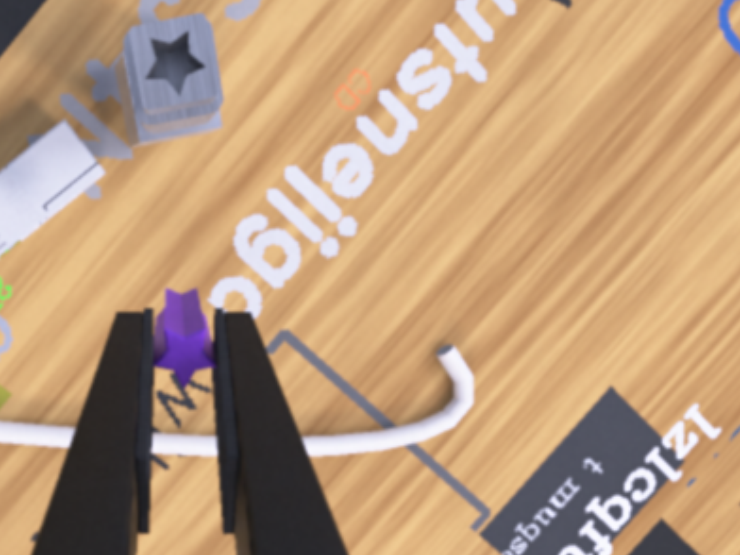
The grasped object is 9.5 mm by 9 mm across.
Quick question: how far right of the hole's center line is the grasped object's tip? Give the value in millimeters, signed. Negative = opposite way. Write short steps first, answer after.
Leading end at (181, 307), hole at (173, 62)
Gap along the axis ≈ 11.0 mm
Pushed straight in, it lands at (180, 299)
Its miss has a component of 7.0 px right
Scale that way ≈ 5.06 px/mm
Offset = 7.0 / 5.06 = 1.4 mm
So: 1.4
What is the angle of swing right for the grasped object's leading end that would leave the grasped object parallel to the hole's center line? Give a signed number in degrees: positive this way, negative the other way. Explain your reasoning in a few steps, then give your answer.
Leading end at (181, 307)
30 mm back along its center line: (183, 340)
If it were straight, that would be at (183, 340)
The difference has a component of 0.0 px left
At about 6.46 px/mm, that's 0.0 / 6.46 = 0.0 mm
Its back end leans asin(0.0 / 30) = 0° that way
So: 0
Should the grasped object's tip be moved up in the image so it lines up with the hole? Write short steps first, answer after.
Leading end at (181, 307), hole at (173, 62)
Gap along the axis ≈ 11.0 mm
Pushed straight in, it lands at (180, 299)
Its miss has a component of 236.5 px down in the image
Scale that way ≈ 5.2 px/mm
Offset = 236.5 / 5.2 = 45.5 mm
So: Yes
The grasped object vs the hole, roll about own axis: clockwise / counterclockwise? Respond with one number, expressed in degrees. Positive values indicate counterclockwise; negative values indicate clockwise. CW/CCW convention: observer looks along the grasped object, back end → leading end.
-10
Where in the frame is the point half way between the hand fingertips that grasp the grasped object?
(183, 342)
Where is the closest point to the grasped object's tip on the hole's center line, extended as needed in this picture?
(174, 53)
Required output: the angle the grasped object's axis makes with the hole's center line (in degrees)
0 degrees
